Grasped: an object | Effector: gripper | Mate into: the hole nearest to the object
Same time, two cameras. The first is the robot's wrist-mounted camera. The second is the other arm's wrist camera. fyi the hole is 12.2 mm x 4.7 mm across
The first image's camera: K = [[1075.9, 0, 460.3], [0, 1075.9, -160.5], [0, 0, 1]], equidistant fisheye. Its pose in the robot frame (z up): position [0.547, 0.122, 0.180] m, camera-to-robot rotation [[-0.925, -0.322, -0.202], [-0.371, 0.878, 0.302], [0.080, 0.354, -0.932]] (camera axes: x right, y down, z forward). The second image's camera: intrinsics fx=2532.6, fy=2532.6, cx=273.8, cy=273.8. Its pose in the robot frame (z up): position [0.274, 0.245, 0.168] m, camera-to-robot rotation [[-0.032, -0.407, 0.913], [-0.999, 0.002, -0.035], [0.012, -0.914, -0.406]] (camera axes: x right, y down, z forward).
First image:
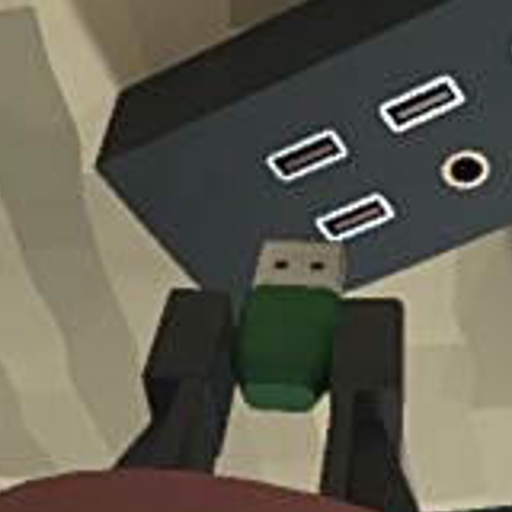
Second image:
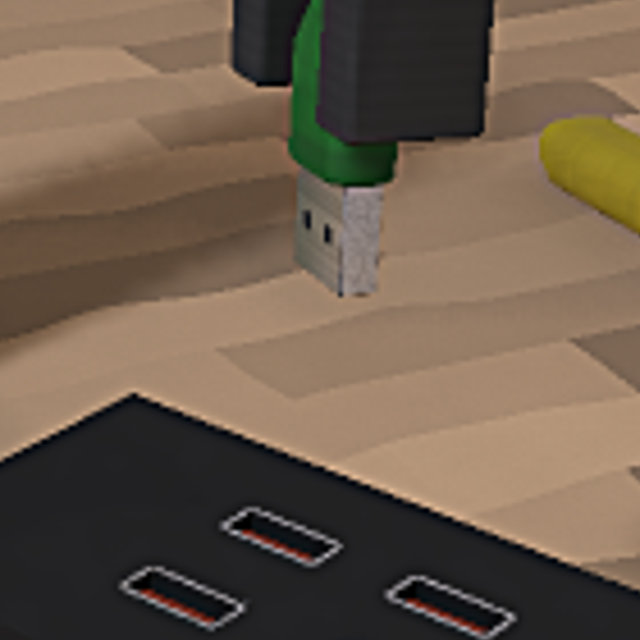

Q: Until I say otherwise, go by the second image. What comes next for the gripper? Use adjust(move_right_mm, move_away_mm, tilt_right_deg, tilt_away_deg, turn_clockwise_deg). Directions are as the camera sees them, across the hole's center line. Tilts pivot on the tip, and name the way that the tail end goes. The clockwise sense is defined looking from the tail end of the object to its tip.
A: adjust(-5.2, -1.0, -2, -5, -28)
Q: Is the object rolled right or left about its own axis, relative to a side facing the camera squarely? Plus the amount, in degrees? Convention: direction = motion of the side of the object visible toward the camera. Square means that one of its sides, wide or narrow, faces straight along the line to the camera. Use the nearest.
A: right, 25.3°
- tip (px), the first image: (304, 253)
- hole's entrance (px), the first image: (306, 156)
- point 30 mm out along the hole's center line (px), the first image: (299, 273)
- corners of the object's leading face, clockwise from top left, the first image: (263, 239), (343, 242), (345, 266), (265, 262)
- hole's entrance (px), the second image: (281, 536)
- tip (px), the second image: (334, 277)
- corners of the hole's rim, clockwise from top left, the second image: (224, 526), (251, 510), (338, 546), (311, 563)
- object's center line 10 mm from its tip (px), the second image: (339, 186)
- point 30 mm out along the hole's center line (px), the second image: (284, 288)
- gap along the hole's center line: 31 mm
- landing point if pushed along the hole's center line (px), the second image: (328, 532)
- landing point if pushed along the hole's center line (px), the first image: (311, 132)
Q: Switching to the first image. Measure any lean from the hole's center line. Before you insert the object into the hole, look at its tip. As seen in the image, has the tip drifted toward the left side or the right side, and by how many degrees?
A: The right side, 4.4 degrees
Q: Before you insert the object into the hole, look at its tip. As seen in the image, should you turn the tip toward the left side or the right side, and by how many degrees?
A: The left side, 4.4 degrees
